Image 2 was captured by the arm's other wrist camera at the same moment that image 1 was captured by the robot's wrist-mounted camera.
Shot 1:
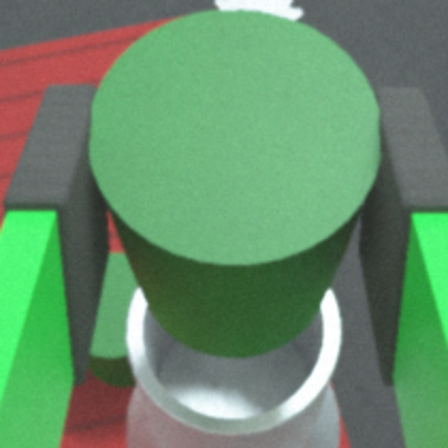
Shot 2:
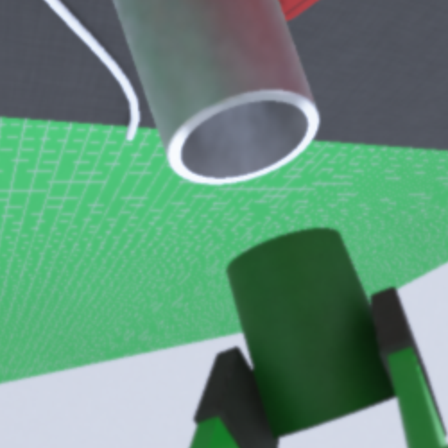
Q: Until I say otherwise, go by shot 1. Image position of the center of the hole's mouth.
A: (233, 327)
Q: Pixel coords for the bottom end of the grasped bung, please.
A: (234, 265)
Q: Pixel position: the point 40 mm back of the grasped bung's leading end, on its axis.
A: (235, 129)
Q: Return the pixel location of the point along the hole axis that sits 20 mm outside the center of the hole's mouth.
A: (234, 284)
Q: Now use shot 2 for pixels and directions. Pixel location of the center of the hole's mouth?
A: (246, 143)
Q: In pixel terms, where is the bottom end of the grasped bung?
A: (284, 254)
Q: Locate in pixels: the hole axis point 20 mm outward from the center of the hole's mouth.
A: (273, 222)
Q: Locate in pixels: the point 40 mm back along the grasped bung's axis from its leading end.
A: (339, 415)
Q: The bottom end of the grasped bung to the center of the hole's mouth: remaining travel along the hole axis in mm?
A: 28 mm
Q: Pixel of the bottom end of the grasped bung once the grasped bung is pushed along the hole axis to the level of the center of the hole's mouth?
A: (245, 143)
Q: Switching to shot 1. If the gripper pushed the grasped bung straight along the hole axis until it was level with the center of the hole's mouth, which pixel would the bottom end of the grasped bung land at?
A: (234, 328)
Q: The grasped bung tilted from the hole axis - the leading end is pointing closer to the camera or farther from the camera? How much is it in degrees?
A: 0°
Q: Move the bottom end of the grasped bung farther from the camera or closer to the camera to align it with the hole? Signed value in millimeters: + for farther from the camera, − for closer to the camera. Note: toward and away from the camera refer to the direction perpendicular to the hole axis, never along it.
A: 0
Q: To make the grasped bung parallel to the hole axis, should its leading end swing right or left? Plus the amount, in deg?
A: 0°
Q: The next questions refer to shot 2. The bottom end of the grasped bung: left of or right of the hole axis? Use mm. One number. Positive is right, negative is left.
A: 0
